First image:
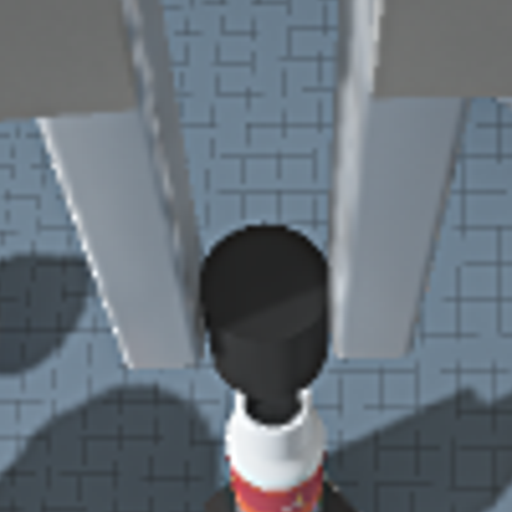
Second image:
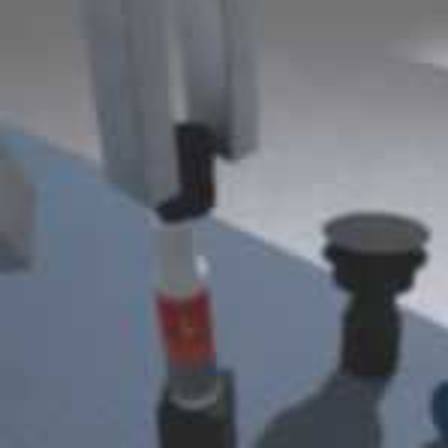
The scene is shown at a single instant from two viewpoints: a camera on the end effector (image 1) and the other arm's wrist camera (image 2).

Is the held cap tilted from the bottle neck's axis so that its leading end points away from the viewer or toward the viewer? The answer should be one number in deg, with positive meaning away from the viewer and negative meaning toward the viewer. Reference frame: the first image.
-2
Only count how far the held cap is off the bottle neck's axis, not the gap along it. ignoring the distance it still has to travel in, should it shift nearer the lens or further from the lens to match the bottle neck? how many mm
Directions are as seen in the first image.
nearer the lens, 5.7 mm
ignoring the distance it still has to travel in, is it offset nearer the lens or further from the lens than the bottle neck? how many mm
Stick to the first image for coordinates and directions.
further from the lens, 5.7 mm
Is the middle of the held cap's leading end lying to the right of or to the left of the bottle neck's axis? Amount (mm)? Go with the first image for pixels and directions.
0.2 mm left
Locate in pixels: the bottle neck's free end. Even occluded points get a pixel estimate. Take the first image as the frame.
(273, 397)
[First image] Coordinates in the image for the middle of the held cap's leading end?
(269, 345)
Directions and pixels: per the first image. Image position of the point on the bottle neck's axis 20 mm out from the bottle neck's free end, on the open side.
(271, 347)
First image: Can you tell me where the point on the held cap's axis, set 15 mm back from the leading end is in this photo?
(266, 300)
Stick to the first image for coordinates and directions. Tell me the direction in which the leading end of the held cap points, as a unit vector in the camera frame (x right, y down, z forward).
[0.01, 0.28, 0.96]
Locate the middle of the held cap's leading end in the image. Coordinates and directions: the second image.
(184, 204)
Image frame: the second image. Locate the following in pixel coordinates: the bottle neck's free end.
(172, 217)
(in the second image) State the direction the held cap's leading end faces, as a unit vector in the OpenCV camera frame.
[-0.03, 0.72, 0.69]
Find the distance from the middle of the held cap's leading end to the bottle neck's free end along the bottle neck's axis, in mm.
6.6
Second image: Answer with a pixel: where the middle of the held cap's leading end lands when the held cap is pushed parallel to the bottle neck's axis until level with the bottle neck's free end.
(186, 224)
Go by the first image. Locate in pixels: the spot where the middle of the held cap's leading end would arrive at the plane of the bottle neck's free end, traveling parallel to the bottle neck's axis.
(270, 362)
